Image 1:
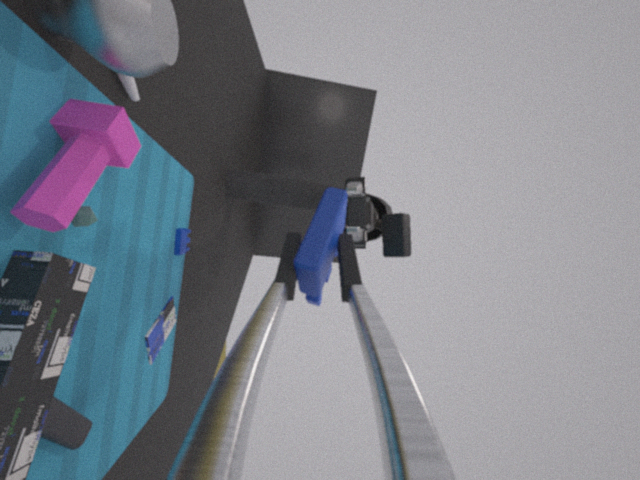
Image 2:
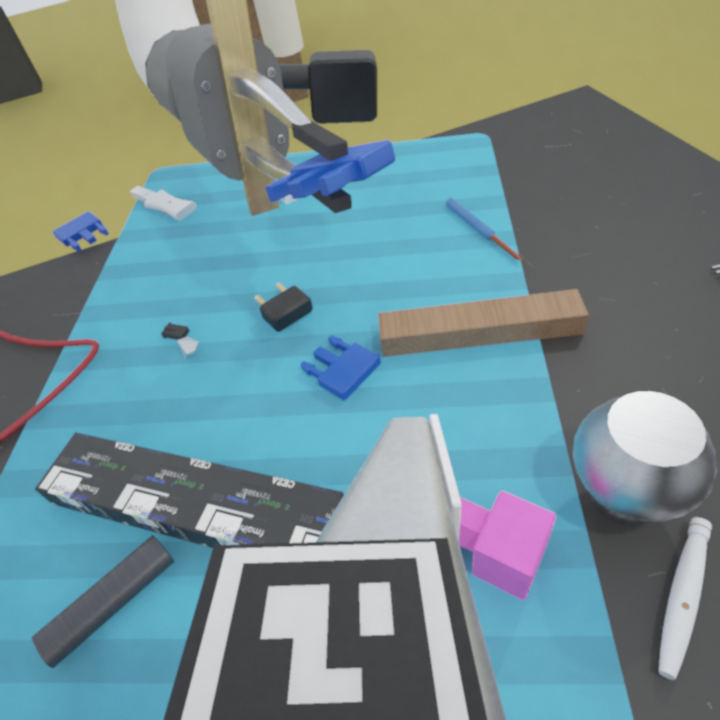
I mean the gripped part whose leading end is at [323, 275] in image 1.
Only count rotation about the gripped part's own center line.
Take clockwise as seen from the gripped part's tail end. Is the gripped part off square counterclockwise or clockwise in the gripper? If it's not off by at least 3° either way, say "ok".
Clockwise

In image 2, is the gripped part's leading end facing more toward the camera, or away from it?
Toward

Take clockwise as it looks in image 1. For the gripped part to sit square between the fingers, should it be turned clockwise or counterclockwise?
Counterclockwise
